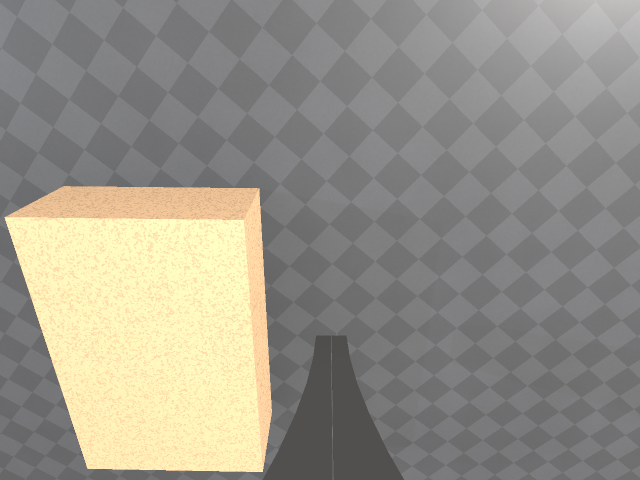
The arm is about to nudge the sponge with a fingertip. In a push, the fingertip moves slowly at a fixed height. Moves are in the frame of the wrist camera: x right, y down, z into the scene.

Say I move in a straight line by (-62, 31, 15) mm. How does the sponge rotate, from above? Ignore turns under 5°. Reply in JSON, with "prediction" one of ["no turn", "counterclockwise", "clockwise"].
{"prediction": "clockwise"}
